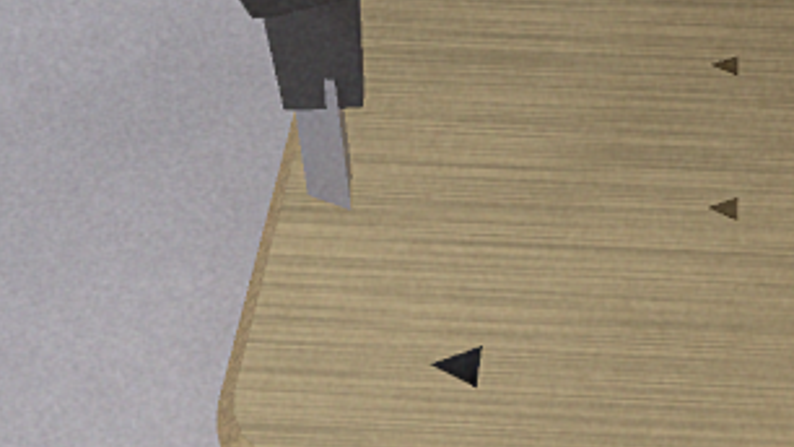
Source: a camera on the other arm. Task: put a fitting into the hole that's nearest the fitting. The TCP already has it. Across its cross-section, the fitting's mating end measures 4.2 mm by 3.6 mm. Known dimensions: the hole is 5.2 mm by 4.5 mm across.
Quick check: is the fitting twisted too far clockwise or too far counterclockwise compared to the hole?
counterclockwise
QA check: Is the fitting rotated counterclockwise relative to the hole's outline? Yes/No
Yes
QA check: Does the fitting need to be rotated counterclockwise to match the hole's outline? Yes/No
No
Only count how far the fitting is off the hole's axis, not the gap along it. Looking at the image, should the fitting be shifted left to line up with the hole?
No
